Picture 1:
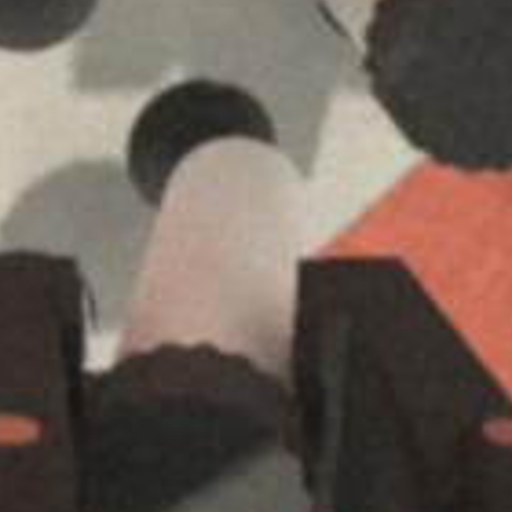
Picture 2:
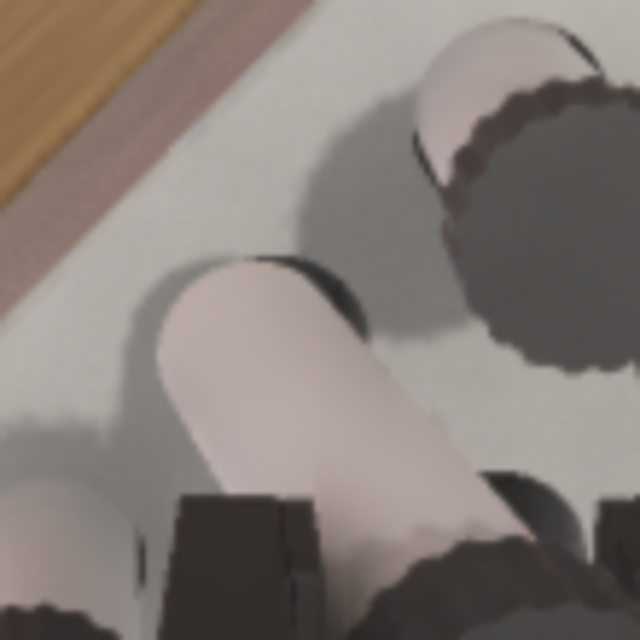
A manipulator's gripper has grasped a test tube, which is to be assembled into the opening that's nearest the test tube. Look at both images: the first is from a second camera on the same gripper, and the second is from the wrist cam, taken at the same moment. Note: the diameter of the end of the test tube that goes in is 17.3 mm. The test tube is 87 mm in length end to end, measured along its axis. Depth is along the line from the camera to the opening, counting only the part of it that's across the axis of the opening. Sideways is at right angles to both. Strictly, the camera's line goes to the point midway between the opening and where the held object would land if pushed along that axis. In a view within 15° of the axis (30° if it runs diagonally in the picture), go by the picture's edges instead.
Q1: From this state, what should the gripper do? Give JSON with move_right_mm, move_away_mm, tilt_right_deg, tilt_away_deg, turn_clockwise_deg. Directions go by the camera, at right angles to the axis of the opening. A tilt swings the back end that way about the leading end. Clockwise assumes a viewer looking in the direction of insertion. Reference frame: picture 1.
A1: {"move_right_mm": -1.5, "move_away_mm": -4.4, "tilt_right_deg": 9, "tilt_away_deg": 5, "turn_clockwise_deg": 0}
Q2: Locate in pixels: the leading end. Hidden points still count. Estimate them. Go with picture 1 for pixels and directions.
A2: (236, 204)
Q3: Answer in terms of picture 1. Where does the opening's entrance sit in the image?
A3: (201, 151)
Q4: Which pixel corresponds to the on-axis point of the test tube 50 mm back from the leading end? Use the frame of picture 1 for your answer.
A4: (208, 350)
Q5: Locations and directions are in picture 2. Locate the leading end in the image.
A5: (246, 347)
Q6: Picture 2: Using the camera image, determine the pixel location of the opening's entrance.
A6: (274, 349)
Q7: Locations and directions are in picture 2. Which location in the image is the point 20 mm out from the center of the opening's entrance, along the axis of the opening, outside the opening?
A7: (283, 411)
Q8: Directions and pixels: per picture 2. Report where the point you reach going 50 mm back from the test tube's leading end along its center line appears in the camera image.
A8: (385, 542)
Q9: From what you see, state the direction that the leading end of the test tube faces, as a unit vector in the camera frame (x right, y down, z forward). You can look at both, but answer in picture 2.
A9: [-0.17, -0.39, 0.91]
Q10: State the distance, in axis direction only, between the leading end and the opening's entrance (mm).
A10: 11.0 mm
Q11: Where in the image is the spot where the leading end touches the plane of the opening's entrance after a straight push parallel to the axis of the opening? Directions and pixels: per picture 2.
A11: (242, 315)
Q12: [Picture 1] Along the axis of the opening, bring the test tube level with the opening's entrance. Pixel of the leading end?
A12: (224, 177)
